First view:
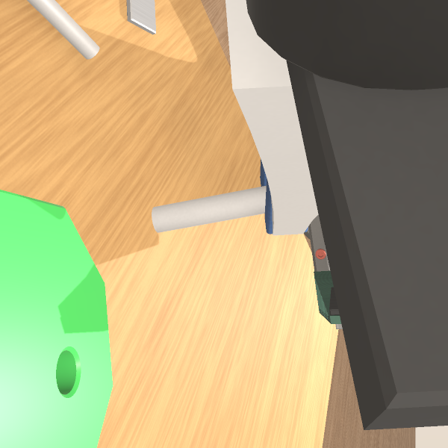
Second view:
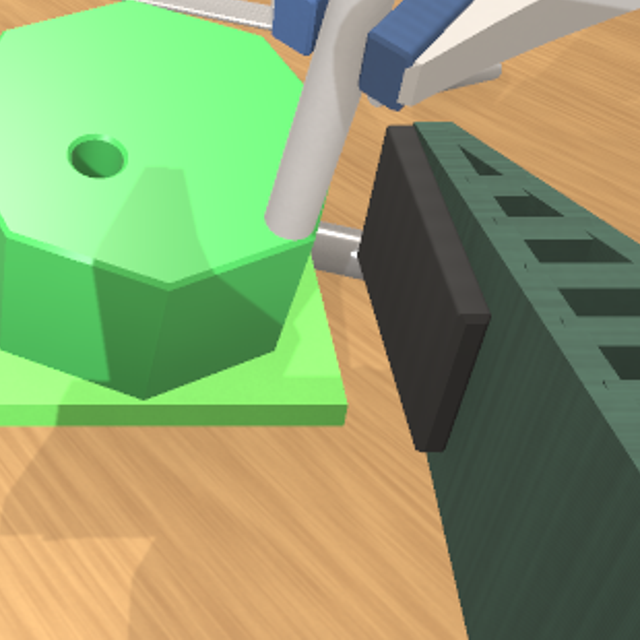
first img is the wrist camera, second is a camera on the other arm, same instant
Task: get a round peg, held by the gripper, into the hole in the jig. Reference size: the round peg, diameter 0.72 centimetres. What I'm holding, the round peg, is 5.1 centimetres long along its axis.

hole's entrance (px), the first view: (69, 371)
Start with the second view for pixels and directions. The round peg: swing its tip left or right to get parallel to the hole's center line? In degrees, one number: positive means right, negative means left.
0
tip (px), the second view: (289, 220)
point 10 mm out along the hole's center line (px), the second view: (103, 114)
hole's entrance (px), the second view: (97, 155)
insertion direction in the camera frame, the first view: [-0.97, 0.20, 0.15]
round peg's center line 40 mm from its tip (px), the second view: (360, 3)
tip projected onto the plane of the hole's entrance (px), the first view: (95, 231)
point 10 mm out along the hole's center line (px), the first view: (110, 365)
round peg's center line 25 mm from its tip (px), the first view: (244, 203)
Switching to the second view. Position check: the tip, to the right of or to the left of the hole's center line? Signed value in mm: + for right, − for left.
31
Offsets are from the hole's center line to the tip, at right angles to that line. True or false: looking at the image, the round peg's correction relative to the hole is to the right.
False
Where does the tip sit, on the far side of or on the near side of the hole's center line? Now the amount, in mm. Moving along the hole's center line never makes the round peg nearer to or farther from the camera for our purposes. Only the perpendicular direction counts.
near side, 22 mm
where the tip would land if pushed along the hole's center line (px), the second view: (264, 296)
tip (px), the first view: (156, 219)
